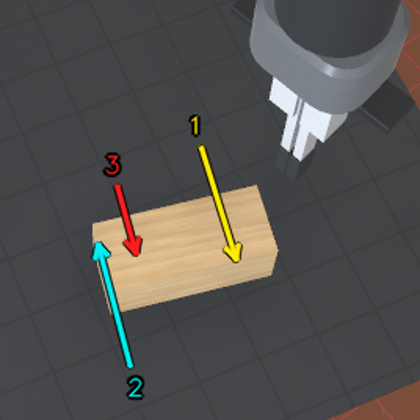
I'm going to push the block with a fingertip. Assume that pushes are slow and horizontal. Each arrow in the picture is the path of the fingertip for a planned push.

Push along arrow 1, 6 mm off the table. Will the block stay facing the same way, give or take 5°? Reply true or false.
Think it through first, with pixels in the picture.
The push goes from (201, 147) to (236, 259).
In the picture, it goes mostly down.
The center of mass is at (183, 250). Projected to the push's height, it's at (182, 258).
The push's line passes right of the center of mass.
Pushing down, right of the center of mass, turns it clockwise.
Answer: false
